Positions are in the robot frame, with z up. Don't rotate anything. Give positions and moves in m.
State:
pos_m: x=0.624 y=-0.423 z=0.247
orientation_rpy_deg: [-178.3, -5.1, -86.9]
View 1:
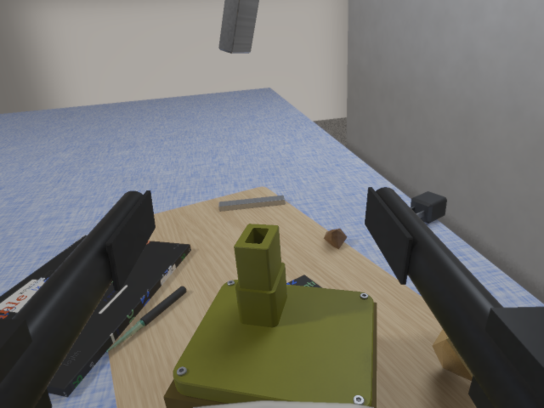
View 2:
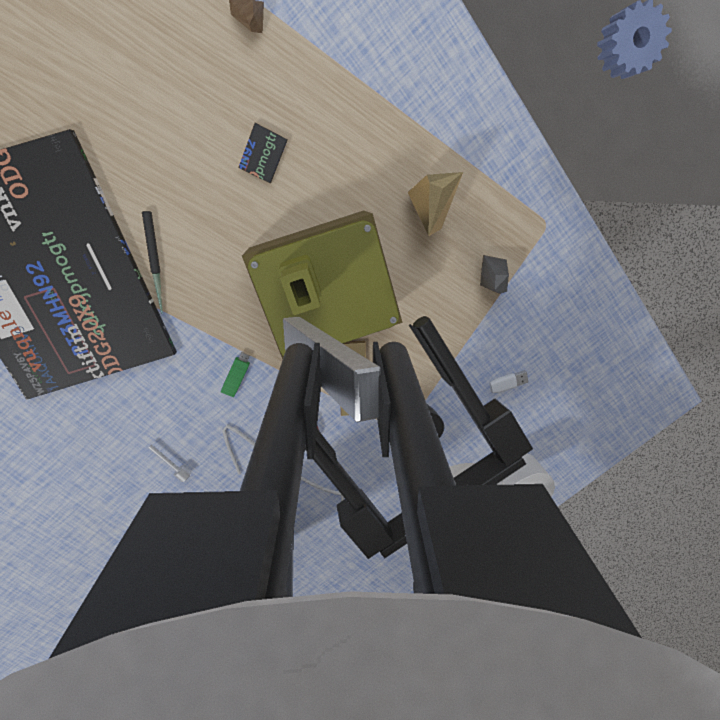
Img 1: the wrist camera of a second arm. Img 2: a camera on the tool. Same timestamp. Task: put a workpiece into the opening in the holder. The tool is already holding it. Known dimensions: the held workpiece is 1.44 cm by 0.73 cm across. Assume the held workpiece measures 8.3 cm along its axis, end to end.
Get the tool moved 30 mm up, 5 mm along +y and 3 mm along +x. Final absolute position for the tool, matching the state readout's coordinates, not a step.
x=0.627 y=-0.418 z=0.277
